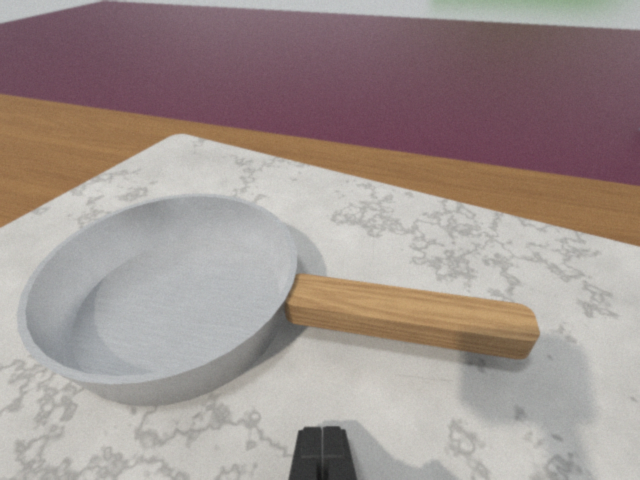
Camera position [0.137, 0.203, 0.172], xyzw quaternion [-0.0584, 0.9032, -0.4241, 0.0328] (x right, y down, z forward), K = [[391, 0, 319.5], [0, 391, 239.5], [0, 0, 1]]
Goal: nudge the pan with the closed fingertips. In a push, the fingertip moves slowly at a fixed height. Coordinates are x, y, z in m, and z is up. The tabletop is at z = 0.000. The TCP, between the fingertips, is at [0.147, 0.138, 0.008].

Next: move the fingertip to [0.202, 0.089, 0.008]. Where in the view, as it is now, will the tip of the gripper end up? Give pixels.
[226, 335]

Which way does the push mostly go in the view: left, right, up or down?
up

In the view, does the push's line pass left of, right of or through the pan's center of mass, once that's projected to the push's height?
Through it

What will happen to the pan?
It slides along with almost no turn.
